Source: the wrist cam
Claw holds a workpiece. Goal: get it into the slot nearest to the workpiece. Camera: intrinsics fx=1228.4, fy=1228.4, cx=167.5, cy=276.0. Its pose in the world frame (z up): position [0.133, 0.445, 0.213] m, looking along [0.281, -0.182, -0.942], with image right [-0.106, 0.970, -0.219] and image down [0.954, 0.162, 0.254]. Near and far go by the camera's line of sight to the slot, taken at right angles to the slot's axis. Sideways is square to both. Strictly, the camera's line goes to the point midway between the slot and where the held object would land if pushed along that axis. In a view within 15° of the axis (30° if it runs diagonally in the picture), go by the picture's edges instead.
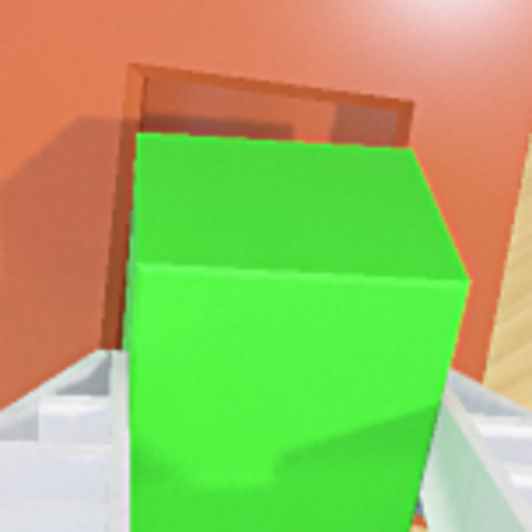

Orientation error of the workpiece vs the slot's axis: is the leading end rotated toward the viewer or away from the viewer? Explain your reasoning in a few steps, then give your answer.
Leading end at (254, 293)
30 mm back along its center line: (276, 437)
If it were straight, that would be at (212, 367)
The difference has a component of 33.5 px away from the viewer
At about 8.48 px/mm, that's 33.5 / 8.48 = 4.0 mm
Its rear end leans asin(4.0 / 30) = 8° that way, so its leading end points toward the viewer
So: Toward
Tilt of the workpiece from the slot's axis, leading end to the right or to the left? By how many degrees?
20° left
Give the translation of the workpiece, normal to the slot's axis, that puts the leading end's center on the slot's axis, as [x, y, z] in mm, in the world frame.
[-1.5, -3.1, 0.0]
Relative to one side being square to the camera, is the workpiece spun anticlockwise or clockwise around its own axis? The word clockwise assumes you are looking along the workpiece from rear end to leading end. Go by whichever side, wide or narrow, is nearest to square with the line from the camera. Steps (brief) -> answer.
Across its leading end, its midline runs from (131, 286) to (376, 299)
Square to the camera, that would run from (133, 311) to (378, 275)
So it's rolled about 14° clockwise
So: Clockwise
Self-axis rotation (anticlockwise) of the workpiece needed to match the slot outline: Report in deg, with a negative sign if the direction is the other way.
0
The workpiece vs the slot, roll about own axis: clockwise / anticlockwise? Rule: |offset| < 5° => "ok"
ok
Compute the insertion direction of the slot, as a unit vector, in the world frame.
[0.00, 0.00, -1.00]
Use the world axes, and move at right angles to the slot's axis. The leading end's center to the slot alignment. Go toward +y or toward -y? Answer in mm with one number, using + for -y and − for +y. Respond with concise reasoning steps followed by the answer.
Move to the right ≈ -3.5 mm, along [0.39, 0.92, 0.00]
Move away from the viewer ≈ -0.2 mm, along [0.92, -0.39, 0.00]
y: -3.5 × 0.92 + -0.2 × -0.39 = -3.1 mm
So: 3.1
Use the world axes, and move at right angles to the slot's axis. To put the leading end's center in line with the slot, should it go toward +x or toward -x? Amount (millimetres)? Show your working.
Move to the right ≈ -3.5 mm, along [0.39, 0.92, 0.00]
Move away from the viewer ≈ -0.2 mm, along [0.92, -0.39, 0.00]
x: -3.5 × 0.39 + -0.2 × 0.92 = -1.5 mm
So: 1.5 mm -x
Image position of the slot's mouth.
(244, 260)
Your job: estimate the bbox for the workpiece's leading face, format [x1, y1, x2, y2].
[122, 135, 405, 429]
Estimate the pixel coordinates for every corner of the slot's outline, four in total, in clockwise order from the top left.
(139, 78), (397, 114), (345, 435), (108, 390)
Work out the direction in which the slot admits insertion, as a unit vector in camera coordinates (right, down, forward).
[0.22, -0.25, 0.94]
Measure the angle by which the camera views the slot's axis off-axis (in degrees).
17
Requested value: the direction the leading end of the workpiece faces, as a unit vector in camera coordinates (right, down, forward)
[-0.02, -0.52, 0.85]
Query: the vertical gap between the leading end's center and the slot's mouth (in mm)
9.8
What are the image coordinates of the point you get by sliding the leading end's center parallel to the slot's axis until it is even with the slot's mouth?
(265, 274)
